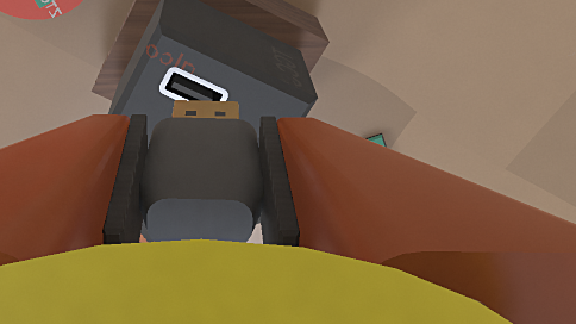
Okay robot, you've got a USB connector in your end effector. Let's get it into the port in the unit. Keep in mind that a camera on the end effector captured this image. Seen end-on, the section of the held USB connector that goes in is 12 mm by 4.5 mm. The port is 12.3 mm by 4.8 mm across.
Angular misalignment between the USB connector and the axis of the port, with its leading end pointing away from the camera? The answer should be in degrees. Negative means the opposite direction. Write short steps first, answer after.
If it were straight, the USB connector would be seen about 29° from end-on
It's seen about 26° from end-on
Its tail end leans 29 - 26 = 3° toward the camera, so its leading end points away from the camera
Answer: 3
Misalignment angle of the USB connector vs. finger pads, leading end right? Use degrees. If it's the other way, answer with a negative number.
1
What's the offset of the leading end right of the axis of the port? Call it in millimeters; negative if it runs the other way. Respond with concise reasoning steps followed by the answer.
Leading end at (206, 111), port at (193, 91)
Gap along the axis ≈ 17.5 mm
Pushed straight in, it lands at (206, 72)
Its miss has a component of 12.2 px right
Scale that way ≈ 4.56 px/mm
Offset = 12.2 / 4.56 = 2.7 mm
Answer: 2.7
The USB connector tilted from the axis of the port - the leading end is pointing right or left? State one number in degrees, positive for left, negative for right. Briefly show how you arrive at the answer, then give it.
Leading end at (206, 111)
30 mm back along its center line: (200, 204)
If it were straight, that would be at (204, 213)
The difference has a component of 4.0 px left
At about 7.1 px/mm, that's 4.0 / 7.1 = 0.6 mm
Its tail end leans asin(0.6 / 30) = 1° that way, so its leading end points right
Answer: -1
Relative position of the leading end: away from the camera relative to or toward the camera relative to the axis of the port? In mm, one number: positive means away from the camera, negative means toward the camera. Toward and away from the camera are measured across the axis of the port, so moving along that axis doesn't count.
-4.8
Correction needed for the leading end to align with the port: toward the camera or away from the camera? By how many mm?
Away, 4.8 mm
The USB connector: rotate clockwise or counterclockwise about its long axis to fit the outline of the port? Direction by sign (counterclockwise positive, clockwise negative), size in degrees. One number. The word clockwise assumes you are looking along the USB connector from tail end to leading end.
-26
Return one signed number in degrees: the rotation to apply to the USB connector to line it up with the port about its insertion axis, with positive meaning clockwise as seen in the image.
26
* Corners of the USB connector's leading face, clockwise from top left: (174, 99), (238, 101), (237, 122), (174, 121)
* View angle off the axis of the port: 27°
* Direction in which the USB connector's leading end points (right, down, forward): [0.01, -0.31, 0.95]
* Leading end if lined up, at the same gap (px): (191, 132)
